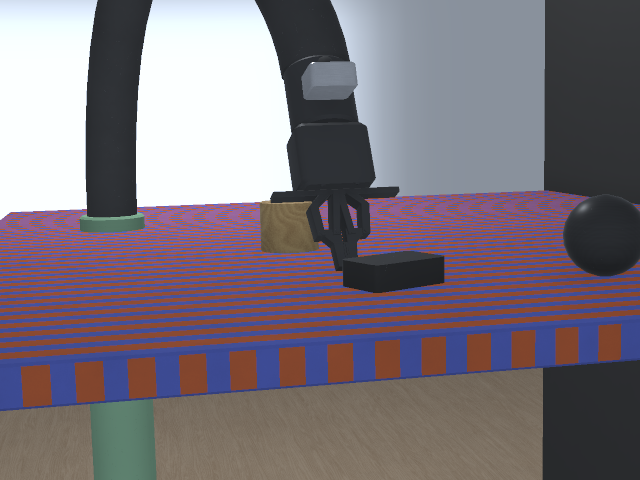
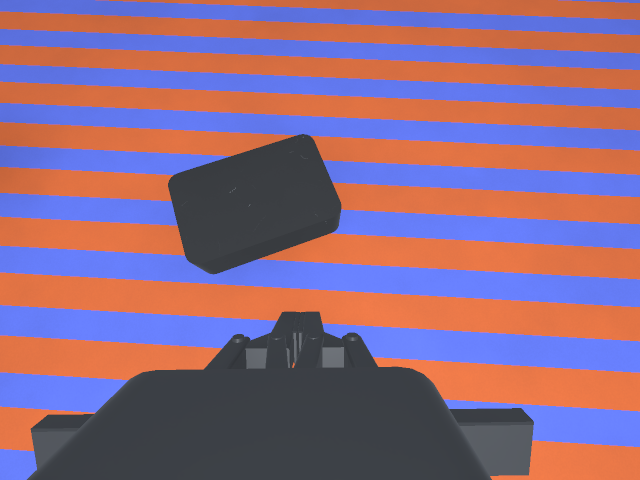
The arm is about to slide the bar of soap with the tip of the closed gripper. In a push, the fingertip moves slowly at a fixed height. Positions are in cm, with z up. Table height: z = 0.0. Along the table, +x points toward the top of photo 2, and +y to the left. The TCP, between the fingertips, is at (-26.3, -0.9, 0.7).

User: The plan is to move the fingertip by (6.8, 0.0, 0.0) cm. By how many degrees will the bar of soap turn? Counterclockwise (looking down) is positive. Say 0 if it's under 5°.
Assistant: 32

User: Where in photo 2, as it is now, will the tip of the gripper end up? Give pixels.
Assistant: (303, 201)

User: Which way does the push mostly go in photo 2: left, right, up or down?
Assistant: up

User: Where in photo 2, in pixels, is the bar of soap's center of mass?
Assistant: (258, 204)
